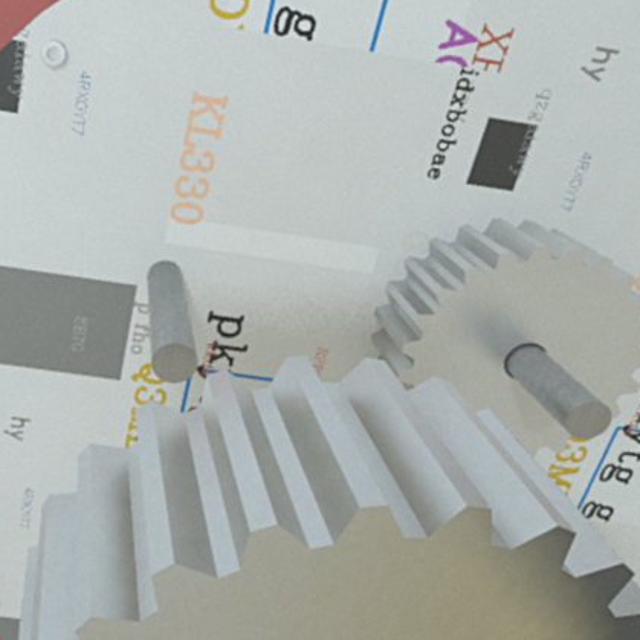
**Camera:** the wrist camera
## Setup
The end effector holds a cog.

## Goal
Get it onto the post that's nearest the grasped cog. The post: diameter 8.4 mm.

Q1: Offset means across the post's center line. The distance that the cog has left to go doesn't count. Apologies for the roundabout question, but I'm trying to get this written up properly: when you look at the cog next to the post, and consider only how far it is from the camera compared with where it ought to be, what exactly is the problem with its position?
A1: It's too close to the camera
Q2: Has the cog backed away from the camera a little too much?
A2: No
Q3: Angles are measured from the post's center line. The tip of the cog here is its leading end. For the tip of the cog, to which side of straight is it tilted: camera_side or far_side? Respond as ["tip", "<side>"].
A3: ["tip", "camera_side"]
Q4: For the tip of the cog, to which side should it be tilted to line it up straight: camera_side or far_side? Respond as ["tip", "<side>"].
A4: ["tip", "far_side"]
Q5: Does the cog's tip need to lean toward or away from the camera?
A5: It needs to lean away from the camera.
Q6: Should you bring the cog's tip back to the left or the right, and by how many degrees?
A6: The right, 3°
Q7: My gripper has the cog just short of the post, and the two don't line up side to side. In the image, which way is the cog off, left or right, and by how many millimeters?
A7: Right, 9.4 mm
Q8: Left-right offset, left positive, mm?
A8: -9.4 mm
